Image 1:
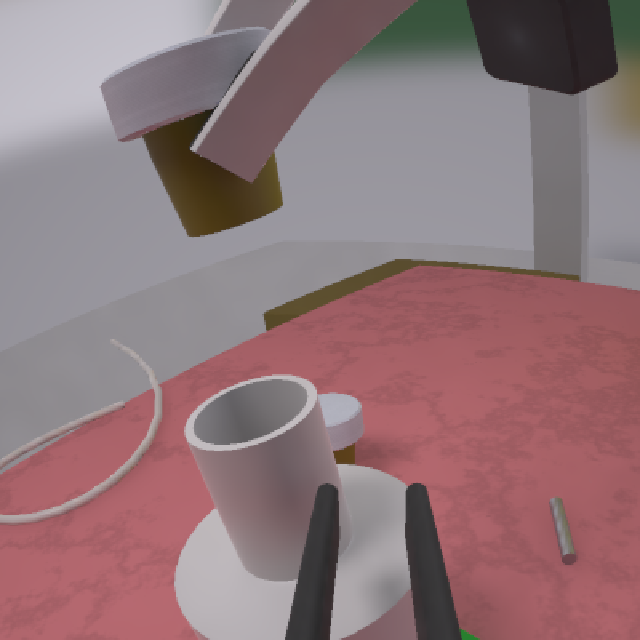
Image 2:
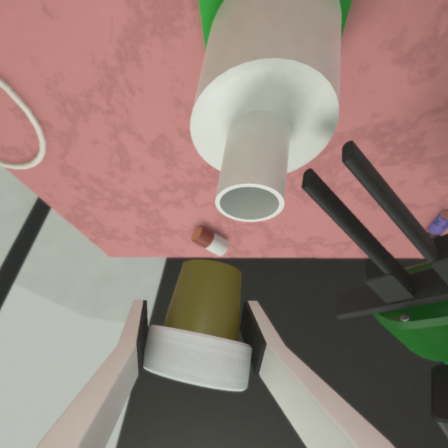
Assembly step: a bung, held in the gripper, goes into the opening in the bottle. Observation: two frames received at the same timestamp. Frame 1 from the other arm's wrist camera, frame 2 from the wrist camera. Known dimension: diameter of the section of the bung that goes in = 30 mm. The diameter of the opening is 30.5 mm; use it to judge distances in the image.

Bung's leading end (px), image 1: (235, 218)
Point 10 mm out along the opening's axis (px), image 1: (238, 375)
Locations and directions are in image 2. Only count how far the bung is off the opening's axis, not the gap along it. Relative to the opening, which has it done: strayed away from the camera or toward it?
toward
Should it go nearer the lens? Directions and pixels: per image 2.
No
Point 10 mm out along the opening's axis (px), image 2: (246, 221)
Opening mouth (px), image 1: (249, 409)
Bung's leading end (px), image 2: (211, 269)
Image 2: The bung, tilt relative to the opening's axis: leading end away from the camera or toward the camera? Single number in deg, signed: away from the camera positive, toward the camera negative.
-2
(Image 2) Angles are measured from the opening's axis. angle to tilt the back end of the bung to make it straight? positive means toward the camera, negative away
+2°
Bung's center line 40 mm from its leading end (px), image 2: (194, 364)
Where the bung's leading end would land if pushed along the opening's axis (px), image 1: (278, 369)
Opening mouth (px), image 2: (248, 204)
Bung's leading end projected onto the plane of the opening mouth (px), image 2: (225, 183)
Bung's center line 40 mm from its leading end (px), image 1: (189, 71)
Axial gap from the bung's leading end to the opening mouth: 0.0444 m
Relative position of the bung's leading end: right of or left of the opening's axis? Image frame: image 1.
Right
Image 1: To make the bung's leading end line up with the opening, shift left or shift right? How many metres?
Left, 0.0105 m
